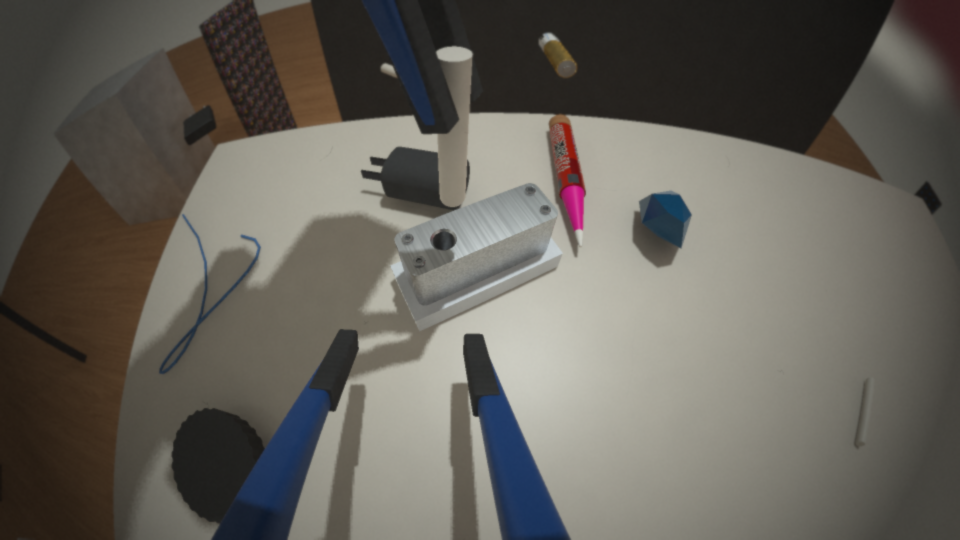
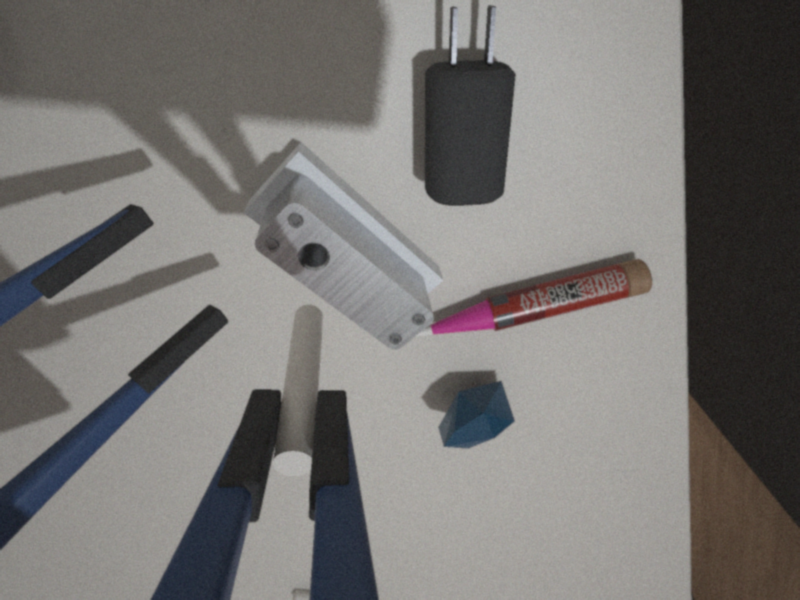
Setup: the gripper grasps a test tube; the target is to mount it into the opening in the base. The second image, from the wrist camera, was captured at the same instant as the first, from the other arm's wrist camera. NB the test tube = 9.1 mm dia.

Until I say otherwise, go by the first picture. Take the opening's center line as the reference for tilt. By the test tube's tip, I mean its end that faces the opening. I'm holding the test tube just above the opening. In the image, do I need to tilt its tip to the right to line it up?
Yes
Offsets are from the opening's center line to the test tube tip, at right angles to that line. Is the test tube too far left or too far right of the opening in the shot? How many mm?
Right, 5 mm
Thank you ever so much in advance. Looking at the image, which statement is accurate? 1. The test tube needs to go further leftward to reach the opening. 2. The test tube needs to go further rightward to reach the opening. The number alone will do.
1
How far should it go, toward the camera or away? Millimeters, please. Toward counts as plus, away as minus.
-3 mm
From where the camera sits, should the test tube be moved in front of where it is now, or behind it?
behind
